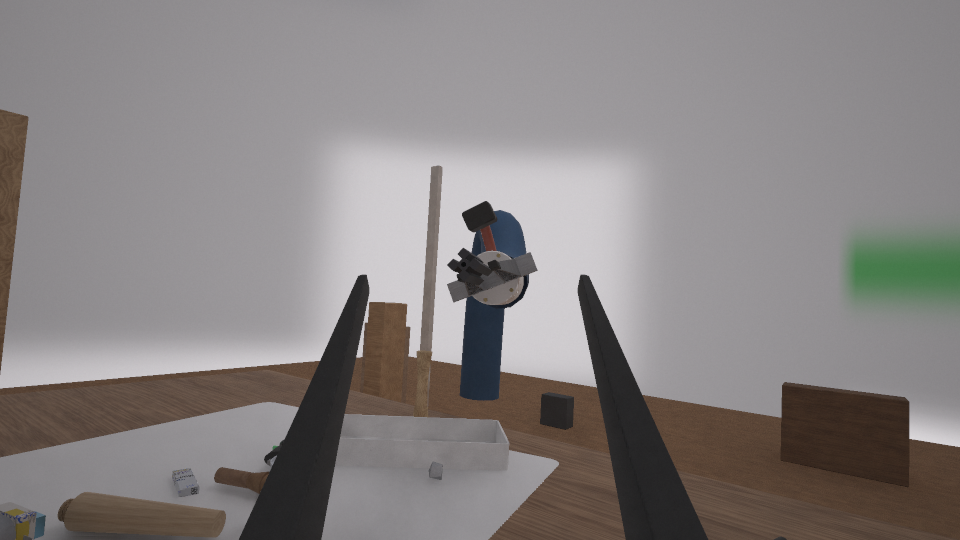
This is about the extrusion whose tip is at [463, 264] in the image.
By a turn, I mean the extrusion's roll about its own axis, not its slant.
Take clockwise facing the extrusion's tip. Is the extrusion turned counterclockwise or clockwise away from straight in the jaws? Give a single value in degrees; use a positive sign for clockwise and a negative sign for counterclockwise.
-26
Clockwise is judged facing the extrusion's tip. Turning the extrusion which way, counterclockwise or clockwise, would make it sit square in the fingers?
clockwise
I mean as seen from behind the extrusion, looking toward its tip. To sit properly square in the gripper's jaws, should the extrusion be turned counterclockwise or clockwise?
counterclockwise
